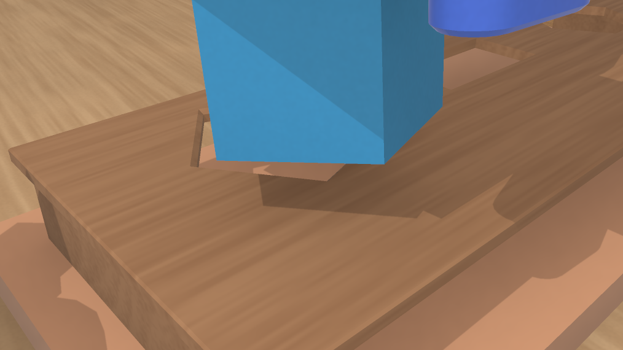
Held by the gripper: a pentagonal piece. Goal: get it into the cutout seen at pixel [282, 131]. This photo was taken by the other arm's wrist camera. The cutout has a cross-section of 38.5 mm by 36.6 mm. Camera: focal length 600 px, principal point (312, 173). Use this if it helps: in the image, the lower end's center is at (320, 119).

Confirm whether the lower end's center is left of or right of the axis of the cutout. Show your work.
Lower end at (320, 119), cutout at (282, 131)
Gap along the axis ≈ 12.1 mm
Pushed straight in, it lands at (320, 183)
Its miss has a component of 36.7 px right
Scale that way ≈ 5.38 px/mm
Offset = 36.7 / 5.38 = 6.8 mm
So: Right

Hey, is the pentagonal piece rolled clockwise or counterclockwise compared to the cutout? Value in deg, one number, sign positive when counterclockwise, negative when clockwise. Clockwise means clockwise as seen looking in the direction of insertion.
1

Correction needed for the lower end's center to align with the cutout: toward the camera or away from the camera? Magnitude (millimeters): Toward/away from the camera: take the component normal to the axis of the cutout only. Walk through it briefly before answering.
Lower end at (320, 119), cutout at (282, 131)
Gap along the axis ≈ 12.1 mm
Pushed straight in, it lands at (320, 183)
Its miss has a component of 52.9 px toward the camera
Scale that way ≈ 2.56 px/mm
Offset = 52.9 / 2.56 = 20.7 mm
So: 20.7 mm away

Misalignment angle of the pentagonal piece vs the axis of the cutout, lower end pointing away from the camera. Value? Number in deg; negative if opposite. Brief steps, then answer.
If it were straight, the pentagonal piece would be seen about 65° from end-on
It's seen about 69° from end-on
Its back end leans 69 - 65 = 4° away from the camera, so its lower end points toward the camera
So: -4
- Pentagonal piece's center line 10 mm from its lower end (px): (316, 58)
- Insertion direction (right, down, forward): [0.00, 0.86, 0.50]
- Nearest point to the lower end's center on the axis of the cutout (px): (280, 73)
